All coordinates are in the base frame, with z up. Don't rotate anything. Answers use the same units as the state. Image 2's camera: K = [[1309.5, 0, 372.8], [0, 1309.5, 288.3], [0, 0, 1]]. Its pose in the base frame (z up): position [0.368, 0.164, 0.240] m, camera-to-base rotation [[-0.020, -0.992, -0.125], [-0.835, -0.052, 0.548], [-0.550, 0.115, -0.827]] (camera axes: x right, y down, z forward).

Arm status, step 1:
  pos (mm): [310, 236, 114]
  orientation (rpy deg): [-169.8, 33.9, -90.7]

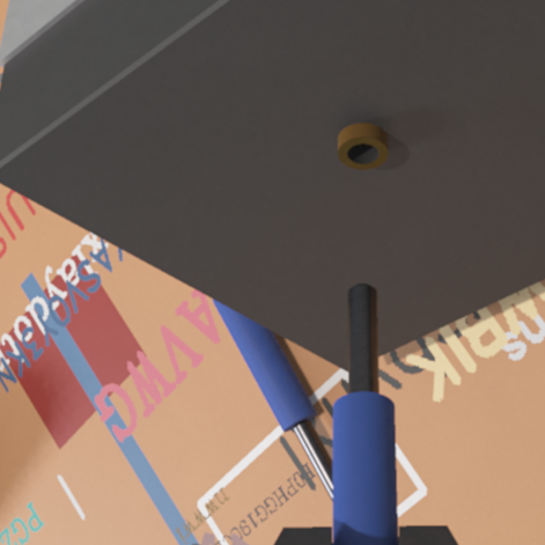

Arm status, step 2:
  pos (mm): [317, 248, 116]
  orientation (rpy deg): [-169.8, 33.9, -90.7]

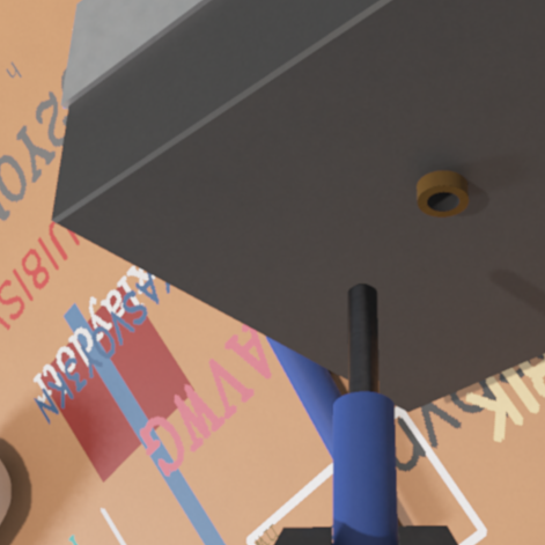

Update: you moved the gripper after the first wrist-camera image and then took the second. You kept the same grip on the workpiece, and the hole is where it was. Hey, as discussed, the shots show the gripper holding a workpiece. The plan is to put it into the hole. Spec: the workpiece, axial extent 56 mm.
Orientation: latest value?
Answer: [-169.8, 33.9, -90.7]
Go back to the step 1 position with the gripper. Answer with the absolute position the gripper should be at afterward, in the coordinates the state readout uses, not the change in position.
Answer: [310, 236, 114]
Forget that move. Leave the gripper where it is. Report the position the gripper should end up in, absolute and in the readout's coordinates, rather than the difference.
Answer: [317, 248, 116]
